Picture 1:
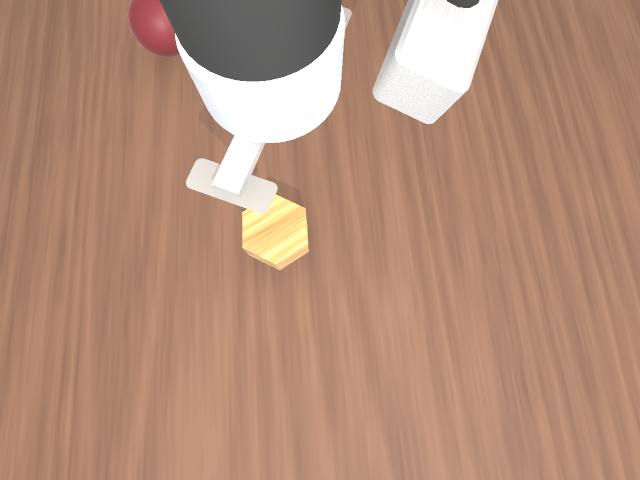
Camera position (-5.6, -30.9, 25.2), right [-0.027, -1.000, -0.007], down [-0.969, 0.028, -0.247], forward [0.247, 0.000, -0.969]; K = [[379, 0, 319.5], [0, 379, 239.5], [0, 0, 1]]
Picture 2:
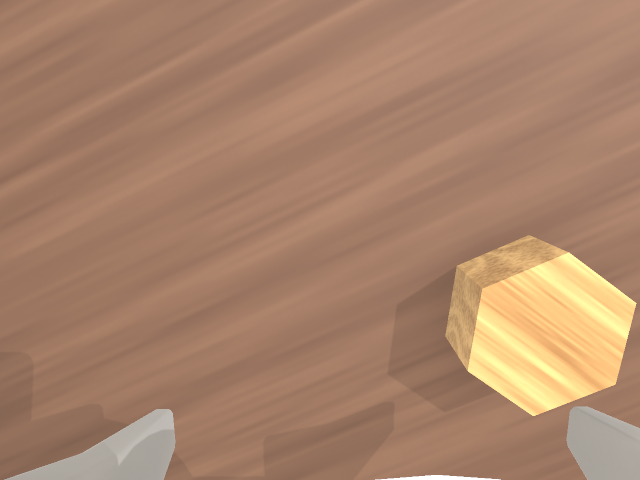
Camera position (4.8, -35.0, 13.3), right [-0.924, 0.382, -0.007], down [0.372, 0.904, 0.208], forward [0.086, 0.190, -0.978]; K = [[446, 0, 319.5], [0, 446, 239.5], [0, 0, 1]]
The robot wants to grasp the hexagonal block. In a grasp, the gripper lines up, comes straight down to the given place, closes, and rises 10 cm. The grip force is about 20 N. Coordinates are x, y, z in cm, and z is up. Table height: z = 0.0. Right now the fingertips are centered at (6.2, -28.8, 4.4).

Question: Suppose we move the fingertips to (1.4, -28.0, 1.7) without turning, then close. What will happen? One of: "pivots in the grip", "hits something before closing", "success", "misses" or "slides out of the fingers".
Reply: success

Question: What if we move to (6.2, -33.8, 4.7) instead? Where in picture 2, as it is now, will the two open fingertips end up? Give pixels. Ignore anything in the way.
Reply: (59, 233) and (508, 228)

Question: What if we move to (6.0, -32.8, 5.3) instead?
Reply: (75, 282) and (550, 278)

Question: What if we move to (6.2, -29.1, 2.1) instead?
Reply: (196, 366) and (519, 364)

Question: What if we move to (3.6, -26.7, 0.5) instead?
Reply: (320, 380) and (604, 378)

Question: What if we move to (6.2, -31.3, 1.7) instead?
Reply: (165, 292) and (490, 289)

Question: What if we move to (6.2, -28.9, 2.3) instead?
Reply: (198, 380) and (528, 378)

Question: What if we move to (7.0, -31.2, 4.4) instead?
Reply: (96, 350) and (505, 347)
